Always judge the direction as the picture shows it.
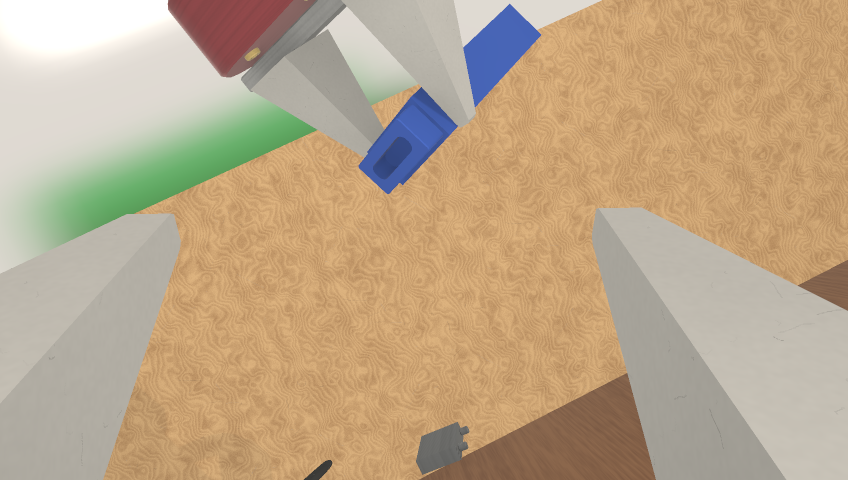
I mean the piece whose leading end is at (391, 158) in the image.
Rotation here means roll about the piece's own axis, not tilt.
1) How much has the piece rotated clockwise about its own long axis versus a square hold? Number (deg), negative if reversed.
-12

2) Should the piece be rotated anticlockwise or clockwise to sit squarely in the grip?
clockwise
